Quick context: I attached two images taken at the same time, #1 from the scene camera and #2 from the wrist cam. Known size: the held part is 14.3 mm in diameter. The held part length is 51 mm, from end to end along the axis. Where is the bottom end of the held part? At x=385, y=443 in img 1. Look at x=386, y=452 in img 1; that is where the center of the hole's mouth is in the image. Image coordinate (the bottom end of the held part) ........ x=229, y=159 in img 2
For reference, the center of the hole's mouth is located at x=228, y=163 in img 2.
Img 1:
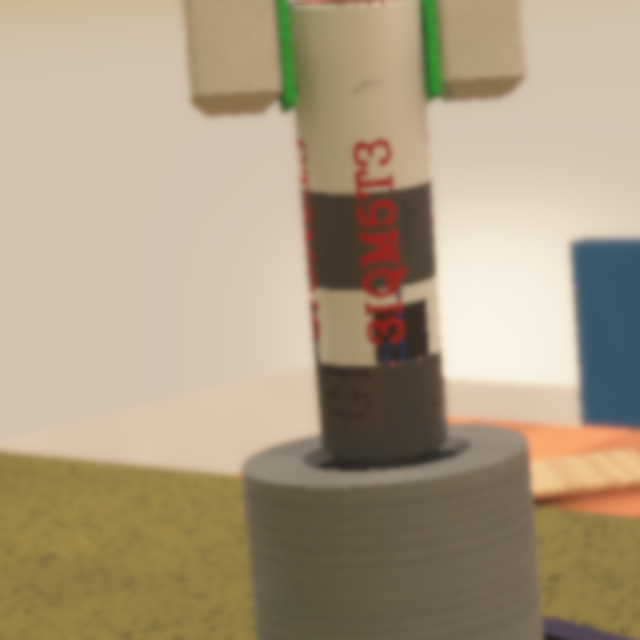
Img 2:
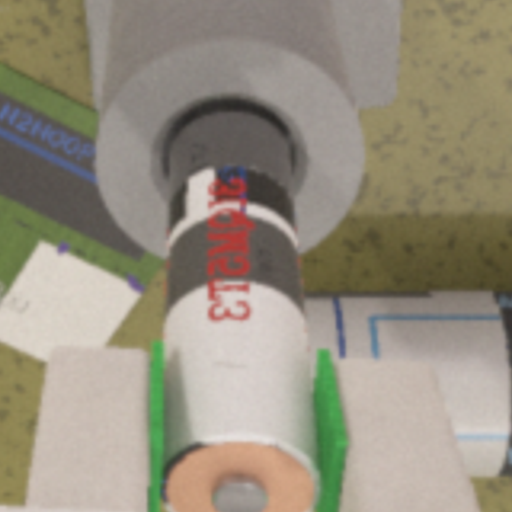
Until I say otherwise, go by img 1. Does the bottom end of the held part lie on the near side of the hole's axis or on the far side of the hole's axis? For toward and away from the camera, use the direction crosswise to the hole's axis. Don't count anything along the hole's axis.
Far side

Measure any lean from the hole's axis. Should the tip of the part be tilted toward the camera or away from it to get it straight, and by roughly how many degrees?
Toward the camera, 5.6°

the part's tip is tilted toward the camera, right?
no

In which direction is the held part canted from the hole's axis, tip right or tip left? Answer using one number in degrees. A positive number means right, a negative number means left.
-0.3
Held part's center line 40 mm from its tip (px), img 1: x=359, y=91
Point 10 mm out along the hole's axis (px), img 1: x=379, y=364
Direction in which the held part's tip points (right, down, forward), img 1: [0.04, 0.98, 0.21]
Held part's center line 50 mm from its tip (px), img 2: x=239, y=492
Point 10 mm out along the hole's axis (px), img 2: x=231, y=208
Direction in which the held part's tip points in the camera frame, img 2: [0.06, -0.61, 0.79]
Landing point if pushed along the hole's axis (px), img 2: x=229, y=156
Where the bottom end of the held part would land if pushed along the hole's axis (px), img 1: x=385, y=450
